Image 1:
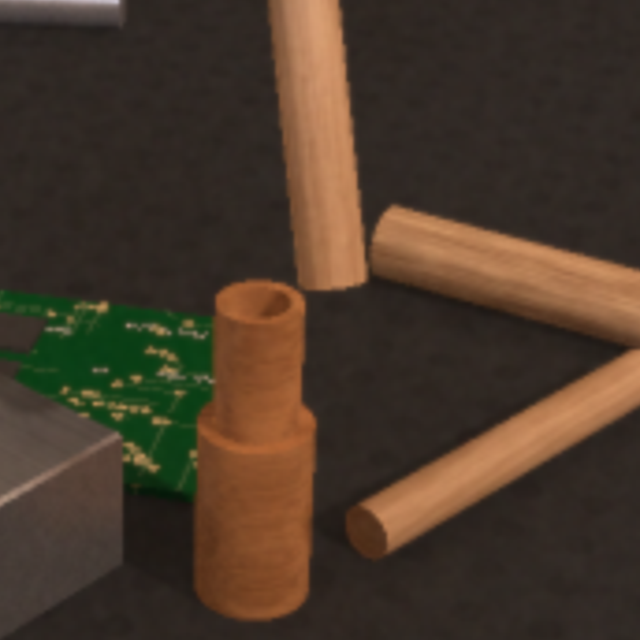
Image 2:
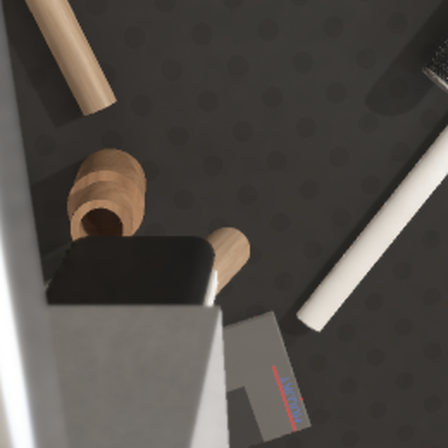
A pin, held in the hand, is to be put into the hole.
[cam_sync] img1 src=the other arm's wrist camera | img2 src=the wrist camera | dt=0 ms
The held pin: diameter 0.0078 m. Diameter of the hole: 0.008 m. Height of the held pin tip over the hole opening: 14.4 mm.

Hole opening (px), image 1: [259, 302]
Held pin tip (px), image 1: [333, 282]
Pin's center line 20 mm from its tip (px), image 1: [314, 108]
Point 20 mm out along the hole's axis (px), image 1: [264, 157]
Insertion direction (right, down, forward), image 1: [0.01, 0.88, 0.48]
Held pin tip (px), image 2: [228, 248]
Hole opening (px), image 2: [101, 229]
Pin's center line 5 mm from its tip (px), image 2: [220, 256]
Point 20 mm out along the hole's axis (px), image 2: [95, 258]
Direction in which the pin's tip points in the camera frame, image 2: [0.18, -0.32, 0.93]
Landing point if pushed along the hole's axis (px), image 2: [223, 228]
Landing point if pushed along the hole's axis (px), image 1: [328, 391]

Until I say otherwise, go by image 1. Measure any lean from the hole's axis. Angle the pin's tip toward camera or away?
away

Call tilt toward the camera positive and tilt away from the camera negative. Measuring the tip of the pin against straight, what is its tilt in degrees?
+18°

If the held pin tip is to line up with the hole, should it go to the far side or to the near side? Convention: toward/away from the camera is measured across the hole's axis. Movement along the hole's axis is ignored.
Far side

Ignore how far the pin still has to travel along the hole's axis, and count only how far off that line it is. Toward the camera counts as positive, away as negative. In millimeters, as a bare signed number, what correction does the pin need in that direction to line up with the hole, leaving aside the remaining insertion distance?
-20.9

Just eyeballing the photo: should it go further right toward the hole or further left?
It should go further left.

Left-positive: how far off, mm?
-8.6 mm

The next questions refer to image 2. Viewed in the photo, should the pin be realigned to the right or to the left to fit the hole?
Left
